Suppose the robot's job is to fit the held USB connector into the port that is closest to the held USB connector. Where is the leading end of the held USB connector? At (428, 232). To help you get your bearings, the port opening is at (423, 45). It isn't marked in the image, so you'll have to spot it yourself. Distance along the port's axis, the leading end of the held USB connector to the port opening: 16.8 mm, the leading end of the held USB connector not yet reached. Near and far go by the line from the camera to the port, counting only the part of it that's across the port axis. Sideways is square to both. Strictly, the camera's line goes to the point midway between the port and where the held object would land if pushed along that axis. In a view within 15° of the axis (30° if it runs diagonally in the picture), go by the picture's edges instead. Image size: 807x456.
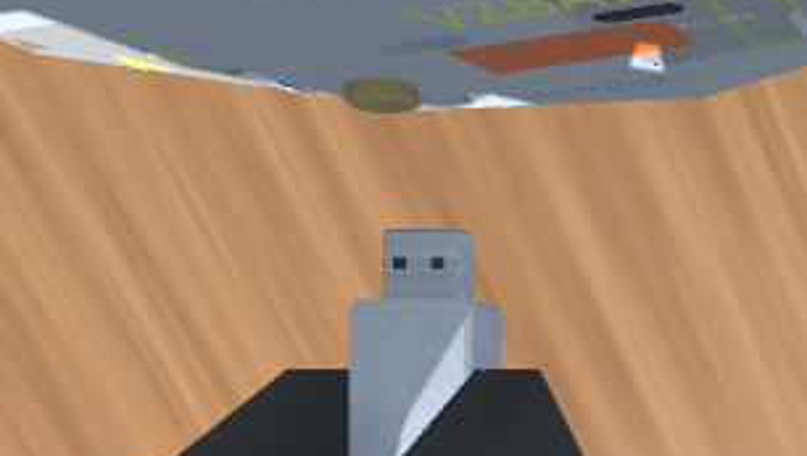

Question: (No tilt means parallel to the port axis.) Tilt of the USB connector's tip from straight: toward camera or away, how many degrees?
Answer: Away, 5°

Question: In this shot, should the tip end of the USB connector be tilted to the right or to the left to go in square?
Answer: It should be tilted to the left.

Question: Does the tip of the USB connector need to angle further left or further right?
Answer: Further left

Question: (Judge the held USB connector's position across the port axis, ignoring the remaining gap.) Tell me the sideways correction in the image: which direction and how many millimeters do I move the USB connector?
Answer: Right, 4 mm

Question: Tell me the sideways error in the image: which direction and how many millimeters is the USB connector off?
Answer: Left, 4 mm
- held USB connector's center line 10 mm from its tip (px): (427, 334)
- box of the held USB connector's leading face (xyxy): [383, 228, 472, 235]
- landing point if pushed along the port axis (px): (379, 50)
